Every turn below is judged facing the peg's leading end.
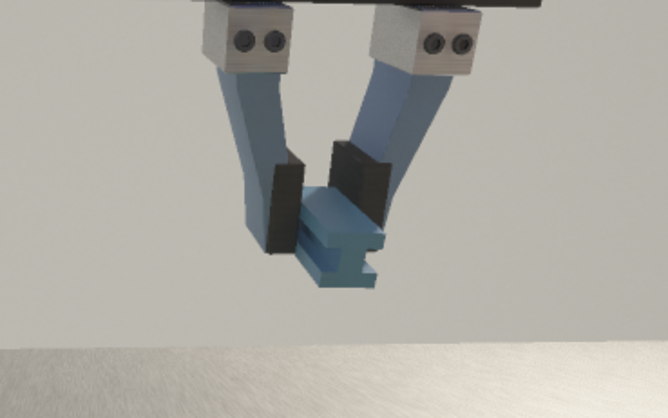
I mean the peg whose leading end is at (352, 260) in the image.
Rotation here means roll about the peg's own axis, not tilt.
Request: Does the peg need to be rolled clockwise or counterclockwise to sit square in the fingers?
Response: Counterclockwise
